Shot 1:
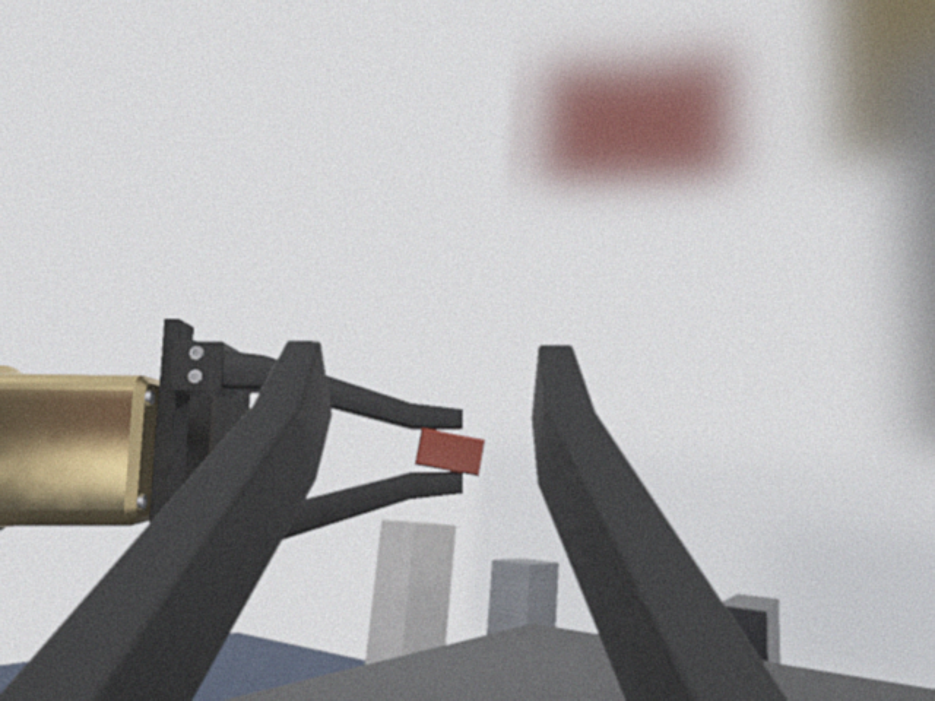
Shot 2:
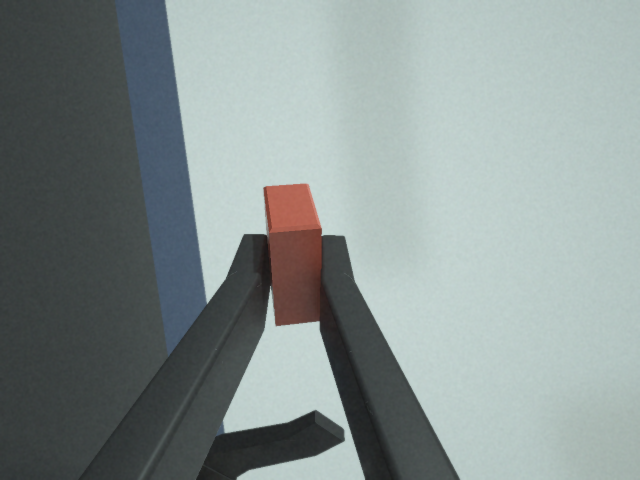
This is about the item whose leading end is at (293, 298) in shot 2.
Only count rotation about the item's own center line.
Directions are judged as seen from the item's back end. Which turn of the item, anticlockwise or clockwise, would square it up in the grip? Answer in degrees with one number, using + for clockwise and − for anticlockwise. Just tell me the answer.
10

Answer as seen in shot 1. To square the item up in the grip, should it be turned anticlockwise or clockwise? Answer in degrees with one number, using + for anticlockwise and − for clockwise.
10

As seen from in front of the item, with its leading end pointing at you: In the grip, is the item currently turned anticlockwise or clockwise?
clockwise

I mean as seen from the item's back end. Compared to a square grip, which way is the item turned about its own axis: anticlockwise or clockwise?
anticlockwise
